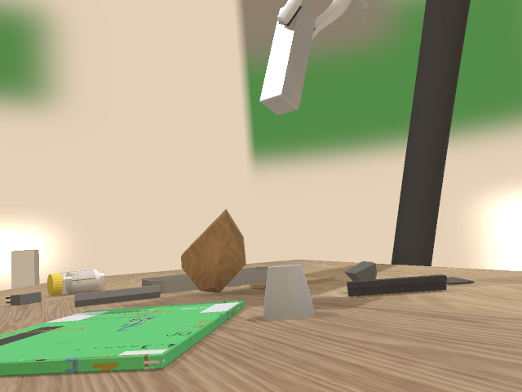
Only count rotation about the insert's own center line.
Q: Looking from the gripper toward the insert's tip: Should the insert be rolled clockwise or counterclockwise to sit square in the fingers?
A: Counterclockwise
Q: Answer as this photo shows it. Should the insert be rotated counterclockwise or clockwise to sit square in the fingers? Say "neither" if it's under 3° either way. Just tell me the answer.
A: Clockwise
